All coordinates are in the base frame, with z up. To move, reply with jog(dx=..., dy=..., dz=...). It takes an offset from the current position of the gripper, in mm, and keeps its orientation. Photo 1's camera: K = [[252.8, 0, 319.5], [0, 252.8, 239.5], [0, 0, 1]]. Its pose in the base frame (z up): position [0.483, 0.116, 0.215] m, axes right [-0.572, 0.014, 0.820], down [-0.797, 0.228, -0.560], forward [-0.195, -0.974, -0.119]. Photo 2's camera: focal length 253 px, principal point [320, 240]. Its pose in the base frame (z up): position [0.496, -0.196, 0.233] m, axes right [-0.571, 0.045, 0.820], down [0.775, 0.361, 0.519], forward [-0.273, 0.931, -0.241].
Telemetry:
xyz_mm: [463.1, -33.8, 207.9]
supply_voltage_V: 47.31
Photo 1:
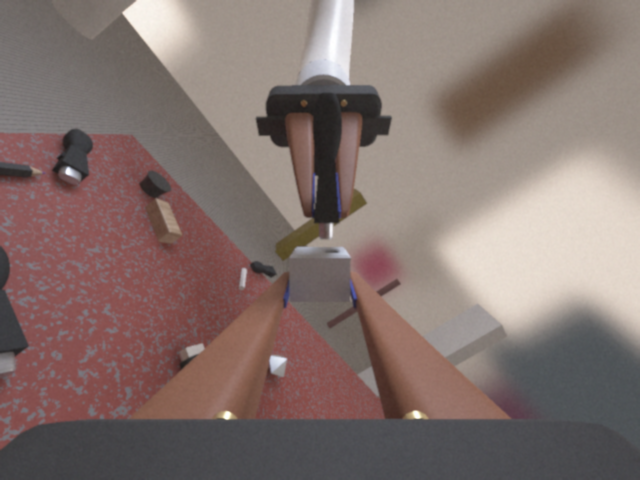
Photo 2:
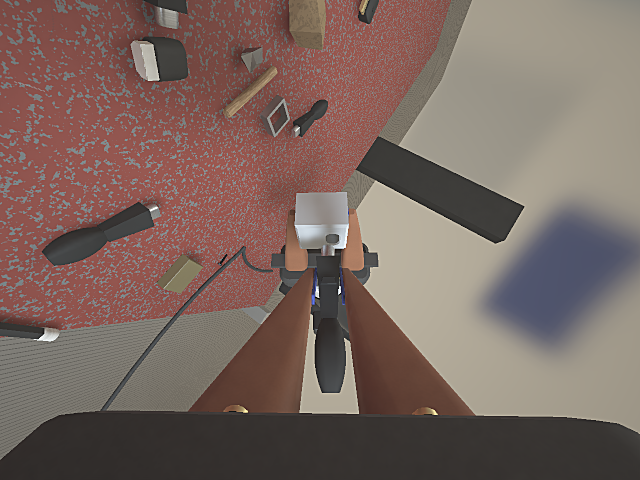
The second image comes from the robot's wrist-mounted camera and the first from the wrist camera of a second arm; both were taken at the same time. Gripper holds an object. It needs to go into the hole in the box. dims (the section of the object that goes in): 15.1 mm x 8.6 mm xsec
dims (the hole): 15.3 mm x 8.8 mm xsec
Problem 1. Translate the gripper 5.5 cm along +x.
jog(dx=55.0, dy=0.0, dz=0.0)
